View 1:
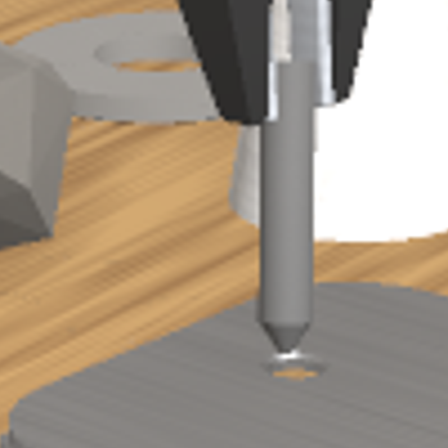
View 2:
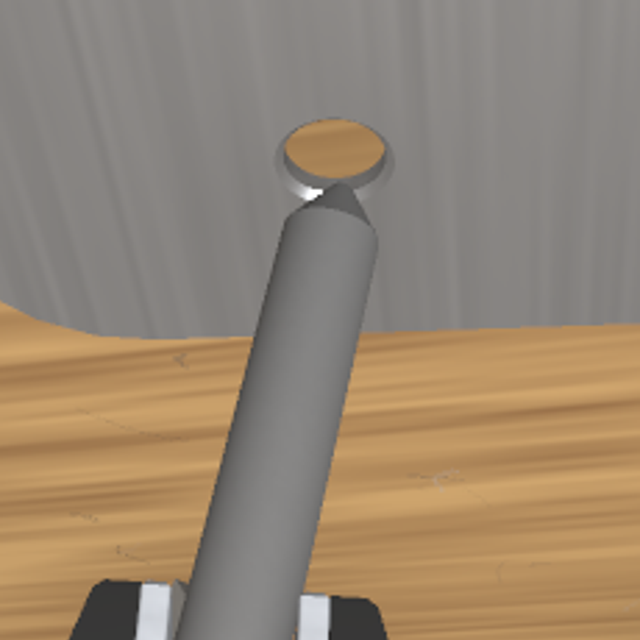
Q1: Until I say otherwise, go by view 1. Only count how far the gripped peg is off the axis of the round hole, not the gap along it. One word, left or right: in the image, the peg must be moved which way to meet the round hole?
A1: right
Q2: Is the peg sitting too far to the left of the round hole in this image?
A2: Yes
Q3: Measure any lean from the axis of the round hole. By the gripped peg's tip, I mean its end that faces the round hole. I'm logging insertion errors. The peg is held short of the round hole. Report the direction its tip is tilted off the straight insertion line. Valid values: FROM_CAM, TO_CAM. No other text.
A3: TO_CAM
